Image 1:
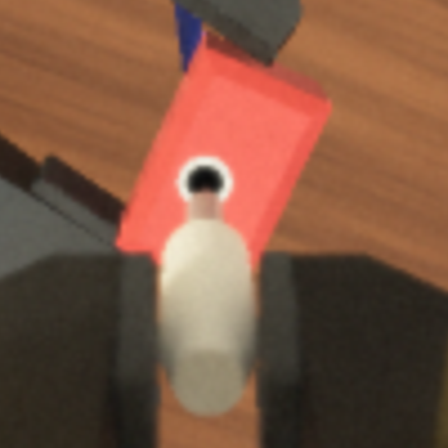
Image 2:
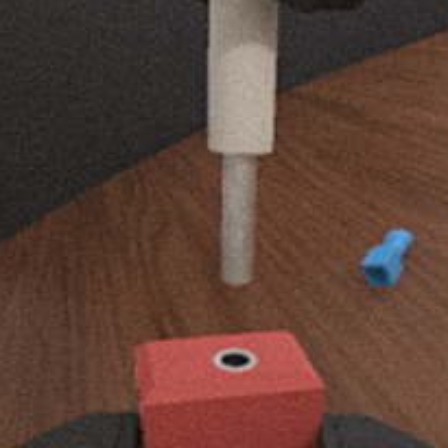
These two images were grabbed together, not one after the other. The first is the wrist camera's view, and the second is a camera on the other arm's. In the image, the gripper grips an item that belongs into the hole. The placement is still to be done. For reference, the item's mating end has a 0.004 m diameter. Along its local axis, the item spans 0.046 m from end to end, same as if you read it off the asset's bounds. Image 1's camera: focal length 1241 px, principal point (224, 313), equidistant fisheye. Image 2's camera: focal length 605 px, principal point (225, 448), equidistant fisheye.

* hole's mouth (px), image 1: (204, 182)
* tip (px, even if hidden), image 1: (205, 208)
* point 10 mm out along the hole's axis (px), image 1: (205, 204)
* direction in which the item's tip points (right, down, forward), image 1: [-0.02, -0.34, 0.94]
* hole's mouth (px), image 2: (235, 360)
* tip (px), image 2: (236, 282)
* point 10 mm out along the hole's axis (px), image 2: (236, 295)
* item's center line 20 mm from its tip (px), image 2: (240, 132)
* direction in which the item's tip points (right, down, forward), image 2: [-0.02, 0.79, 0.61]
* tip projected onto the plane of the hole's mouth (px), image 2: (234, 360)
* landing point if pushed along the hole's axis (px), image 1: (204, 182)

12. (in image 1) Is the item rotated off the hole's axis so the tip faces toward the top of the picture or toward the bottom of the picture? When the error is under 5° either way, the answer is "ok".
ok
